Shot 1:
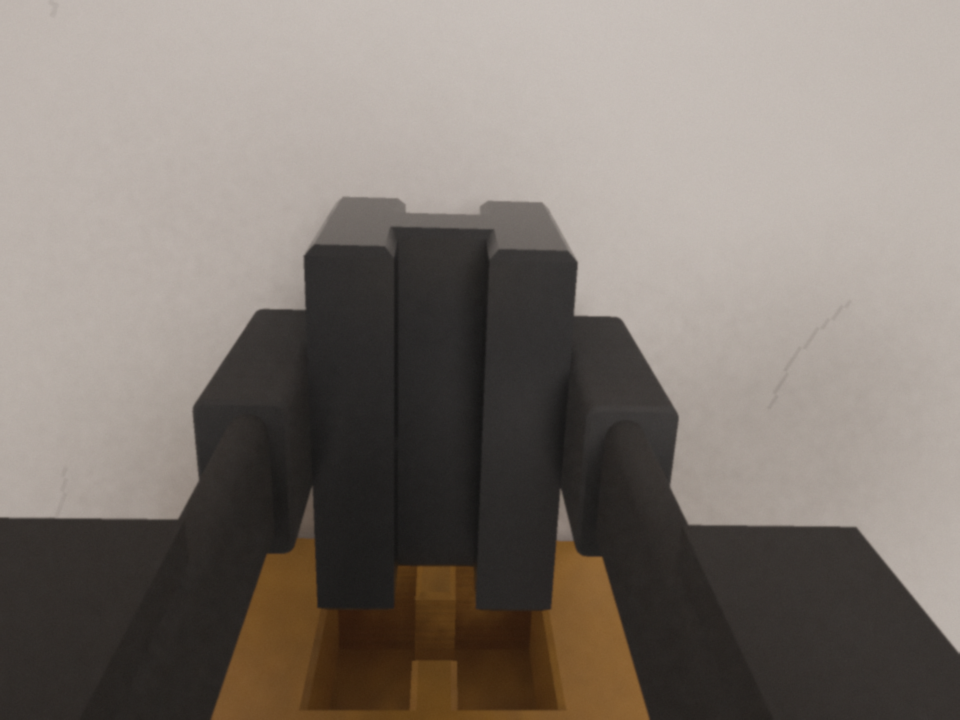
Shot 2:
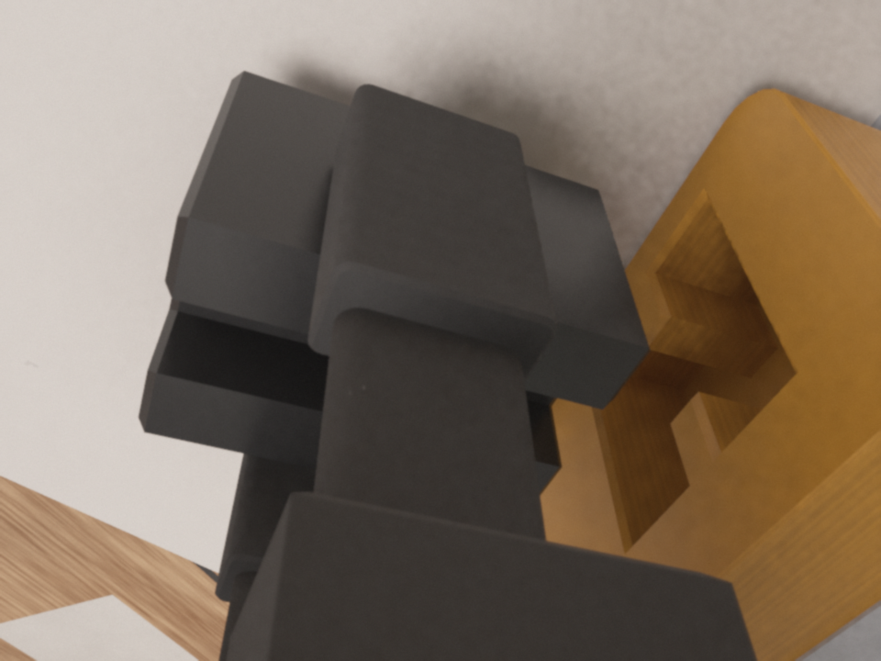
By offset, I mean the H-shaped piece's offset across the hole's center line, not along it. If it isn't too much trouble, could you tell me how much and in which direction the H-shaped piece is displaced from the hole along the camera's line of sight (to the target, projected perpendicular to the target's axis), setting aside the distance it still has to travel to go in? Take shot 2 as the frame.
2 mm toward the camera

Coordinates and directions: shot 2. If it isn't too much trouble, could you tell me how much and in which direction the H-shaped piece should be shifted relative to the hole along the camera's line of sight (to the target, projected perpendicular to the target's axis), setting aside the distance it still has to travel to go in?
2 mm away from the camera

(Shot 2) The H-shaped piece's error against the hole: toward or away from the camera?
Toward

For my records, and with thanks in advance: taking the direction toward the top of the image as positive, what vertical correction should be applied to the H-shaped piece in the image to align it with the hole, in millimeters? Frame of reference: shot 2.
+1 mm

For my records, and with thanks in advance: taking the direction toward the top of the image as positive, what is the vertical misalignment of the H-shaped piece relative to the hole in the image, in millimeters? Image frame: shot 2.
-1 mm

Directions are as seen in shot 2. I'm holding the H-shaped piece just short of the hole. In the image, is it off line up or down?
down
